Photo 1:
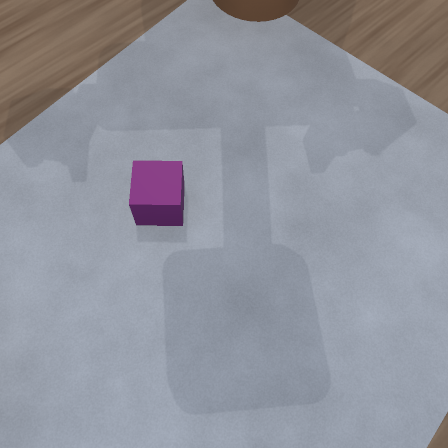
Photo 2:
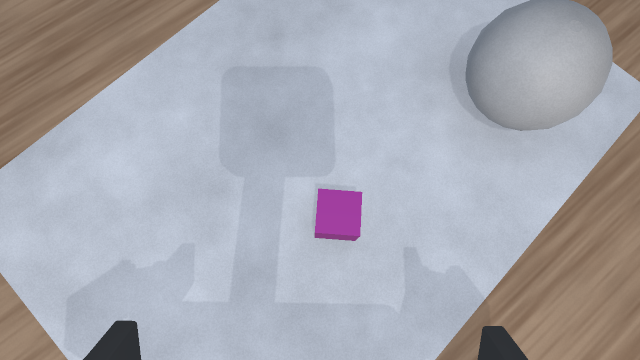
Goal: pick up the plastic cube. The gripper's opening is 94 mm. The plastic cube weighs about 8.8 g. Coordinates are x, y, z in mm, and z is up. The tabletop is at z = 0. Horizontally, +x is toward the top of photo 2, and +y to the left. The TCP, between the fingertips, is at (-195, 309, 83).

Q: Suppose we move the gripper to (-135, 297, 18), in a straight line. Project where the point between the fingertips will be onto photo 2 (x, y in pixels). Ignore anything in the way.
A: (335, 193)

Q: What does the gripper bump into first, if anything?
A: Nothing
